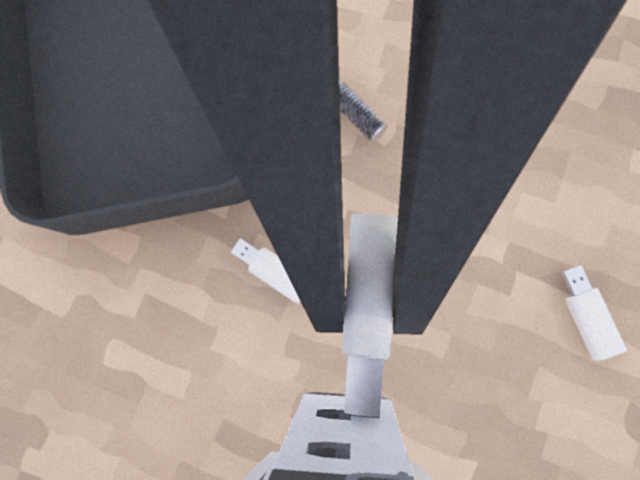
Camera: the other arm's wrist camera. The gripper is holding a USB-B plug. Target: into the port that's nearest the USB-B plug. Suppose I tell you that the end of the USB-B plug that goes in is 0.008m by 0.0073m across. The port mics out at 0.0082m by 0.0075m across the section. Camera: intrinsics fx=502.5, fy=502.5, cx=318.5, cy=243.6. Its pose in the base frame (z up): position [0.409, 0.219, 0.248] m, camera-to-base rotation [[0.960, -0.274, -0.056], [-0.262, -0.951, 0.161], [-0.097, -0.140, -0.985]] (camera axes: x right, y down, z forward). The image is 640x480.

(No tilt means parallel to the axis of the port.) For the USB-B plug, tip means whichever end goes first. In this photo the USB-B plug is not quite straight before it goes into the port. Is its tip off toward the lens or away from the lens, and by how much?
Toward the lens, 4°

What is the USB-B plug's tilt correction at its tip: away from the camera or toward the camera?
The tip needs 4° away from the camera.

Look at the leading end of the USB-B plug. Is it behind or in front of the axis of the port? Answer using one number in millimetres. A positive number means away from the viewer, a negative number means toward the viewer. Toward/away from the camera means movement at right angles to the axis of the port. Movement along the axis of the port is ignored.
-2

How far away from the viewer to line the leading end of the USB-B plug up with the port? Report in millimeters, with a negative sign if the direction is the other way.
2

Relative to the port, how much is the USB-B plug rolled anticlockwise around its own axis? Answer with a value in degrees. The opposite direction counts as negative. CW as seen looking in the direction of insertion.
-1

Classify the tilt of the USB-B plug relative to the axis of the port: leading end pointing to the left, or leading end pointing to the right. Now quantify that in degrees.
1° left

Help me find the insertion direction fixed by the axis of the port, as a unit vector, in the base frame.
[-0.32, -0.95, -0.07]

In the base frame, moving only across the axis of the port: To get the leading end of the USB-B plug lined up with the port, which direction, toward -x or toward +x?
-x

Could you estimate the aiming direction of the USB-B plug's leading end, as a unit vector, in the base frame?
[-0.34, -0.94, 0.01]

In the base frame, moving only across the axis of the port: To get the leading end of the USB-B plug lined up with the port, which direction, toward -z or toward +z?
-z
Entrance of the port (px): (333, 414)
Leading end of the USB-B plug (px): (361, 413)
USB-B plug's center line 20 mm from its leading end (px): (367, 317)
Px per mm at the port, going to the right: 4.6
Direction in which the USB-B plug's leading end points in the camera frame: [-0.08, 0.99, -0.14]
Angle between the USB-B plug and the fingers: 59°
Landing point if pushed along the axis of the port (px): (361, 418)
